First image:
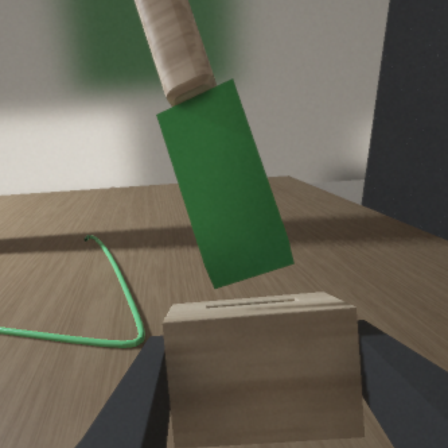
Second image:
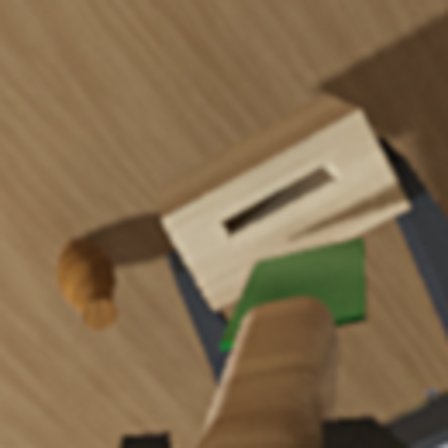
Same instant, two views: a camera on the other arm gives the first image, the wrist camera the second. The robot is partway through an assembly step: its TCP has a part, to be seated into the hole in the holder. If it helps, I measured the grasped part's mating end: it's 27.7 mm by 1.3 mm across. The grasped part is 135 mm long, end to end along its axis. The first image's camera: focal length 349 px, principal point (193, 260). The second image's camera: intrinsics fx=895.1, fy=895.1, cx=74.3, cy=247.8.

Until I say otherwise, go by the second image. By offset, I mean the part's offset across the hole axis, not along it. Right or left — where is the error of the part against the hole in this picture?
Right
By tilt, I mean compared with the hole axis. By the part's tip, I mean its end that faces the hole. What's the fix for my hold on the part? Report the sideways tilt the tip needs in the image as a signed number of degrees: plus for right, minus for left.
-15°
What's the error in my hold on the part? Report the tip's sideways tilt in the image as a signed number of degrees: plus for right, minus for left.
15°
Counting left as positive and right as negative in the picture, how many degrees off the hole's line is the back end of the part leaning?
15°
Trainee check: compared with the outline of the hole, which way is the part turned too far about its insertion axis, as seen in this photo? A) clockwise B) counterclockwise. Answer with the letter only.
A
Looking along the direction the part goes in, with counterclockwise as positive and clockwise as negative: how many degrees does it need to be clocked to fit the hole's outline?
12°
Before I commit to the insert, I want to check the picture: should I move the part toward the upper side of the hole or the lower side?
Move it toward the upper side in the picture.
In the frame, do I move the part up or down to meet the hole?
up
